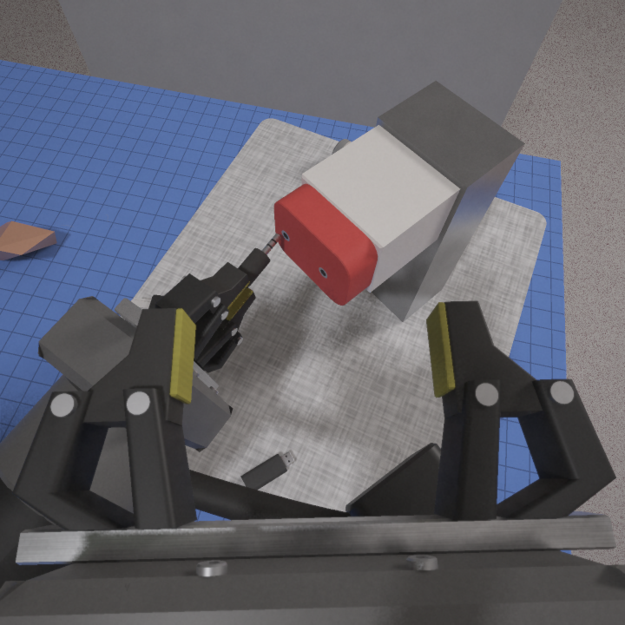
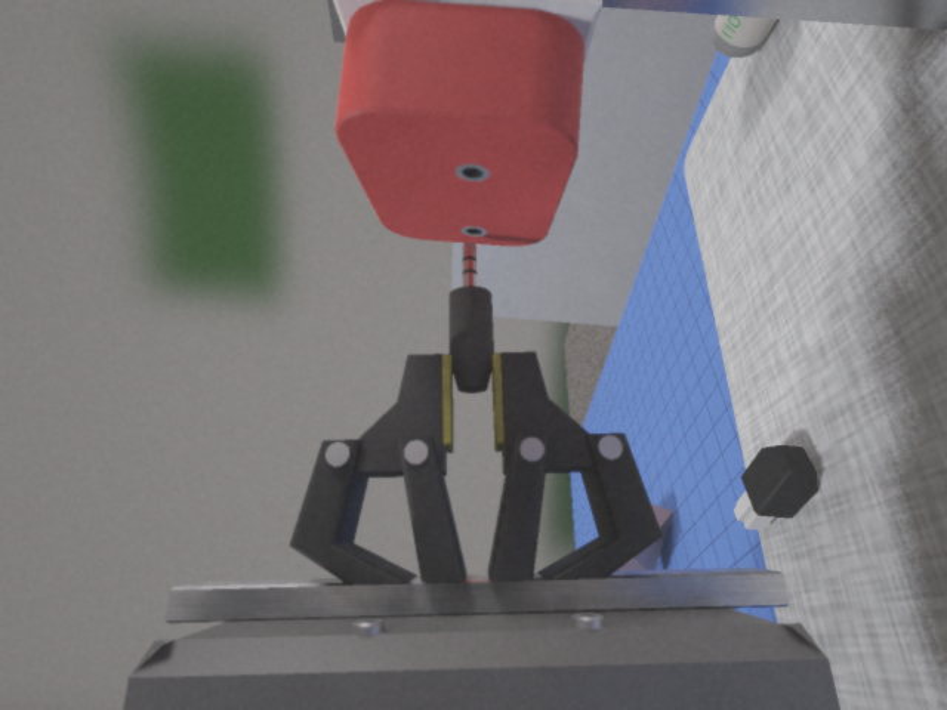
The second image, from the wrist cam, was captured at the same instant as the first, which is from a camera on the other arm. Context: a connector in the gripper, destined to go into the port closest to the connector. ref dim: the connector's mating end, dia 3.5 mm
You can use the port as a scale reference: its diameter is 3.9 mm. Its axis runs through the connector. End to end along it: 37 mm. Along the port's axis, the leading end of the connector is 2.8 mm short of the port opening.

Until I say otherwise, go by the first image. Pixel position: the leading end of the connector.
(279, 235)
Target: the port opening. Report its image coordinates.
(285, 235)
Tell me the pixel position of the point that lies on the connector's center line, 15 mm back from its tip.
(261, 256)
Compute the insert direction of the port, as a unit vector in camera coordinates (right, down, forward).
[0.75, -0.58, 0.31]
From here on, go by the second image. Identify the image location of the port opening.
(474, 231)
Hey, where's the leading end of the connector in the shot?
(469, 244)
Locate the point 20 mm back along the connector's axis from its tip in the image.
(470, 319)
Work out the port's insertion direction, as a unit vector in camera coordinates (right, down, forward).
[0.08, -0.99, 0.10]
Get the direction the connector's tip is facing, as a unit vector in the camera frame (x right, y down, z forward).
[-0.02, -0.94, 0.33]
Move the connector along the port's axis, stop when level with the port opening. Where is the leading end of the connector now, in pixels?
(470, 233)
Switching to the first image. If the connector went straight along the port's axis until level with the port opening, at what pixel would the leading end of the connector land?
(283, 232)
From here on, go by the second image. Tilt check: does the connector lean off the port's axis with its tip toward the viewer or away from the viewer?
Away
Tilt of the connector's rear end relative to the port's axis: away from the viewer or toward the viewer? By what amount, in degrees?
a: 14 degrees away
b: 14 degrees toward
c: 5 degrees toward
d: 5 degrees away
b
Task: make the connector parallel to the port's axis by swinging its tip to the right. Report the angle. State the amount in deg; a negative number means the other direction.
6
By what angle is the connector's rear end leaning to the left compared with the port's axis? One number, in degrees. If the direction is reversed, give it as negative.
-6
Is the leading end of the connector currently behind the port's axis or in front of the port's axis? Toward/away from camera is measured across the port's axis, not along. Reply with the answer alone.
Behind
